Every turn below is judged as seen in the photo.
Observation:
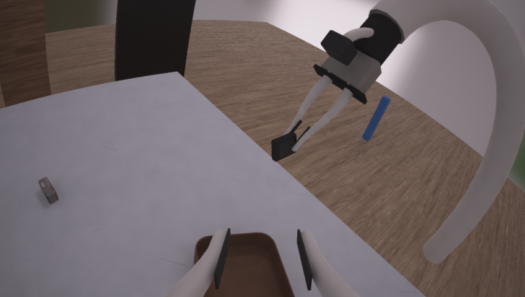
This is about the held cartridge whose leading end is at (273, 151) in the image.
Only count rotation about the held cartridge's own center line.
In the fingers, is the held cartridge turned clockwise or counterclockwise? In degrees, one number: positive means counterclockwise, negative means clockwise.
17
